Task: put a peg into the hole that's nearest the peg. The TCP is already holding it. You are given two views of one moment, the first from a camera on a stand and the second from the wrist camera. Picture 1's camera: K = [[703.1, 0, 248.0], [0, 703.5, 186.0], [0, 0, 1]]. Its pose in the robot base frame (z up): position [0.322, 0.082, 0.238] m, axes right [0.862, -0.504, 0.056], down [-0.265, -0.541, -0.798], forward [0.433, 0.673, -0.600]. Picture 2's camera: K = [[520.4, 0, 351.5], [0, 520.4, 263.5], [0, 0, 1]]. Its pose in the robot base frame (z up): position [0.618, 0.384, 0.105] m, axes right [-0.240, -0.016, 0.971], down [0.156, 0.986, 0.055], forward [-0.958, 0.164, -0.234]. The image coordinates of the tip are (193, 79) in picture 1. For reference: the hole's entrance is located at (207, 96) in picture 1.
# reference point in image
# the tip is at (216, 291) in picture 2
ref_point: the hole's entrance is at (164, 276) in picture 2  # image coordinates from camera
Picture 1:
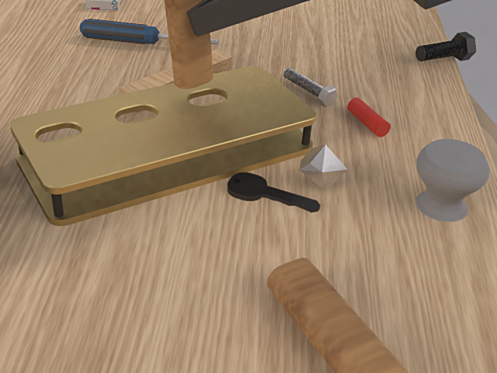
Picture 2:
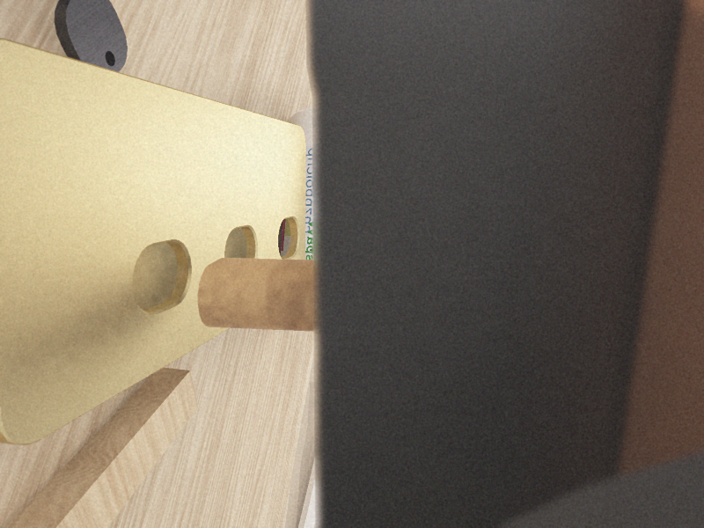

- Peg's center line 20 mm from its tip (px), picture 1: (190, 49)
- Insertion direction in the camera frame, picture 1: [-0.06, 0.80, 0.60]
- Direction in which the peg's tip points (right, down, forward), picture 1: [0.03, 0.76, 0.65]
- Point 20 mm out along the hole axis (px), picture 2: (234, 280)
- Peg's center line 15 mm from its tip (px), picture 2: (270, 292)
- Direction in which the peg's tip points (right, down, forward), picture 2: [-0.99, -0.02, 0.13]
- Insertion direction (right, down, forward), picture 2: [-0.97, -0.05, 0.23]
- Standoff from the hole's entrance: 11.1 mm
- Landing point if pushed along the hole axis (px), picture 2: (180, 288)
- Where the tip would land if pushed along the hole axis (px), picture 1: (193, 95)
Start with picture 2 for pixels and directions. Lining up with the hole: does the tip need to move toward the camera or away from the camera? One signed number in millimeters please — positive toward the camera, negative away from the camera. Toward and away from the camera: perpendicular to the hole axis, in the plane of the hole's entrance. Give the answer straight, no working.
7.8
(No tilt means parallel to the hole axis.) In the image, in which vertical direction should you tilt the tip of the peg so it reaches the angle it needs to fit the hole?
Up
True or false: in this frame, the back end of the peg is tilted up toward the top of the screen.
True
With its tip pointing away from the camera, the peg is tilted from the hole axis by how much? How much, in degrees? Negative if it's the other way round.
-6
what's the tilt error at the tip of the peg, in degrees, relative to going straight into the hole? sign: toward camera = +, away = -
+6°
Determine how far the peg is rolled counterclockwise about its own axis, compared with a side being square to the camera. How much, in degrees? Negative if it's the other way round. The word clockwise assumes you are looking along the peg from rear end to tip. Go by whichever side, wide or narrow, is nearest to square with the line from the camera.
16
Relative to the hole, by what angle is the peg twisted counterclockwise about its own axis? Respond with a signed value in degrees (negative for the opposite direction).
4
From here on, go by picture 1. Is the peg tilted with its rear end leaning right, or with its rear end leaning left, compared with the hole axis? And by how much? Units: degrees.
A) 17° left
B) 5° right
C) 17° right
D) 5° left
D
